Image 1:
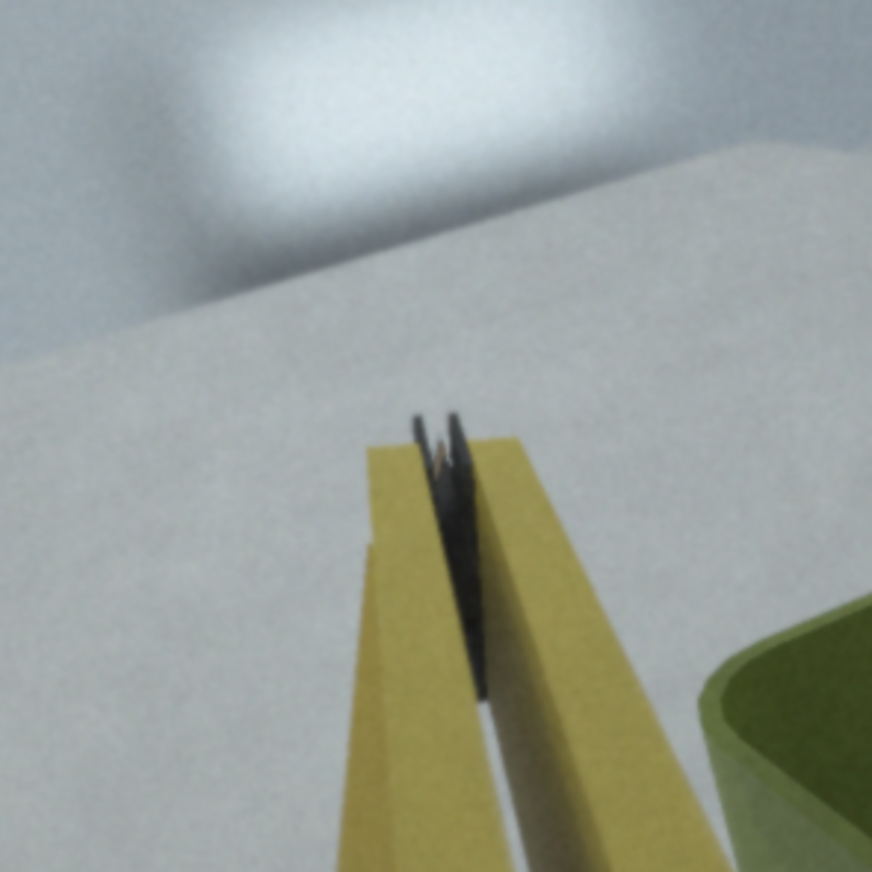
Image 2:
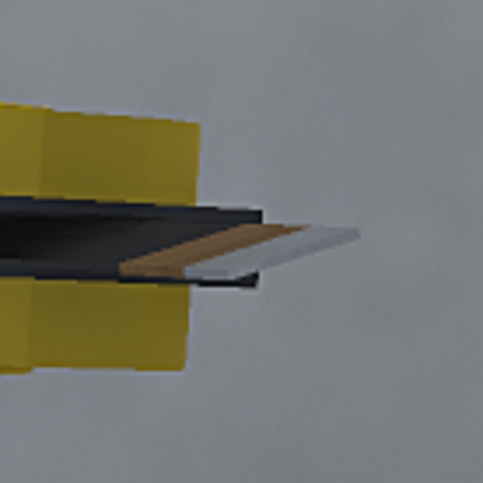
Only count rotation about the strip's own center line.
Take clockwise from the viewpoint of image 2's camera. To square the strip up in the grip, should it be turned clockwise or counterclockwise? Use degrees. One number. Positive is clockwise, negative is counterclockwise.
17
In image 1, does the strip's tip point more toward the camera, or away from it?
away
